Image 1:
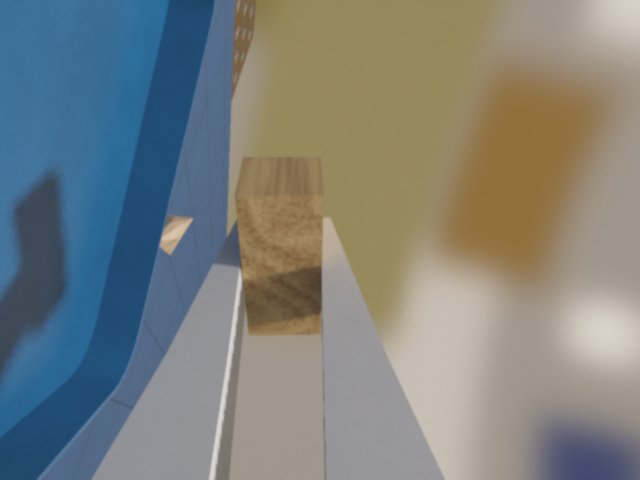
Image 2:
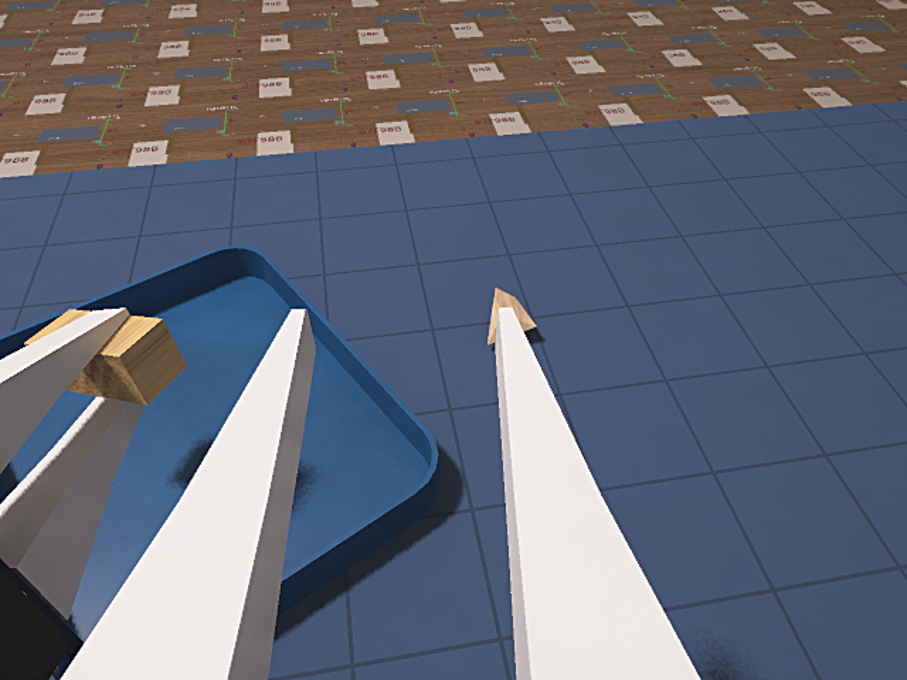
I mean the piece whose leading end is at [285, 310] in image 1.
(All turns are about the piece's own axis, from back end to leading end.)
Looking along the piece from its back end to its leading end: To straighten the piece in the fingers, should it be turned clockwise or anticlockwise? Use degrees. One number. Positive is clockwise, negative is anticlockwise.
+1
